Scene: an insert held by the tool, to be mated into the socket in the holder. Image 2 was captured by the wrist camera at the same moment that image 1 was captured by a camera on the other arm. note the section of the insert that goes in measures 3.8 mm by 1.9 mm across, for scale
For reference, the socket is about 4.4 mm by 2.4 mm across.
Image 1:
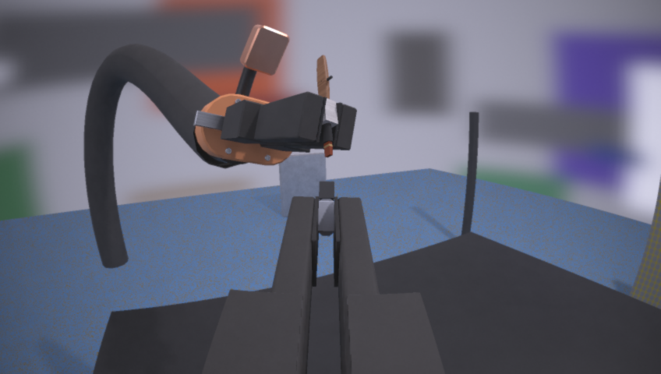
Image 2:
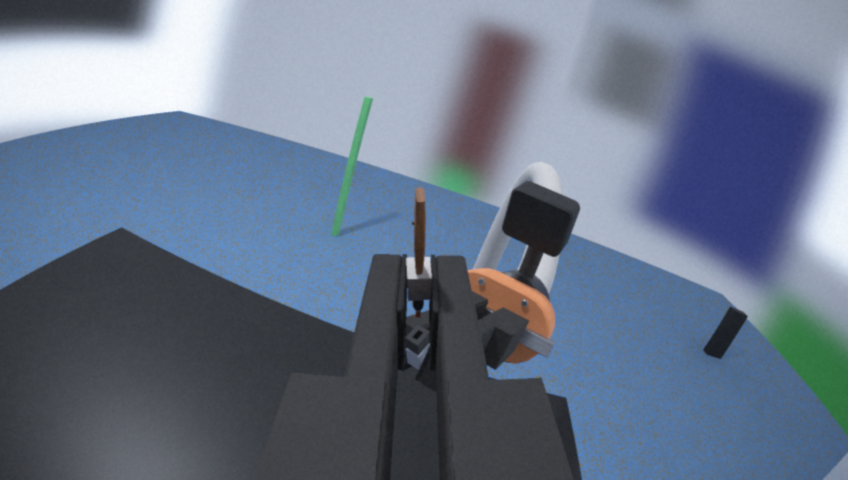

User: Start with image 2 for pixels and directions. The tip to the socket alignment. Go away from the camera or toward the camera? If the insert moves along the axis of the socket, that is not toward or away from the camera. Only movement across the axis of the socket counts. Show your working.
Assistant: Image 2: tip at [417, 313], socket at [417, 334]
Image 1: tip at [328, 156], socket at [326, 183]
Let g be the gap along the axis, d the offset away from image 2's camera, and s the offset to the right in image 2
s ≈ 0.7 mm
In image 2 it looks 8.3 mm out along the axis: 0.52 g + 0.85 d = 8.3
In image 1 it looks 12.8 mm out along the axis: 0.96 g + 0.2 d + 0.17 s = 12.8
Solving: g = 12.8 mm, d = 1.9 mm
=> Toward
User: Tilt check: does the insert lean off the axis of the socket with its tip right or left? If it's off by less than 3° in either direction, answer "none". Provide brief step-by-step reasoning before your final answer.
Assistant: Tip at [417, 313]
50 mm back along its center line: [419, 223]
If it were straight, that would be at [411, 213]
The difference has a component of 7.2 px right
At about 3.53 px/mm, that's 7.2 / 3.53 = 2.0 mm
Its back end leans asin(2.0 / 50) = 2° that way, so its tip points left
=> none
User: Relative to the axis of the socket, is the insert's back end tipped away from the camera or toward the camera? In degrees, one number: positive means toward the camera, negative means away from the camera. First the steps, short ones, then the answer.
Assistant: If it were straight, the insert would be seen about 35° from end-on
It's seen about 30° from end-on
Its back end leans 35 - 30 = 5° toward the camera, so its tip points away from the camera
=> 5
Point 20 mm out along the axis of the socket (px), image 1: [327, 143]
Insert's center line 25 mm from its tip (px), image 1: [325, 110]
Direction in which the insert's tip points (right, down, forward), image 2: [-0.02, 0.66, 0.75]
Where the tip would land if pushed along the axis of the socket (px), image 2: [419, 330]
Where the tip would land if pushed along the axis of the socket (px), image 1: [328, 182]
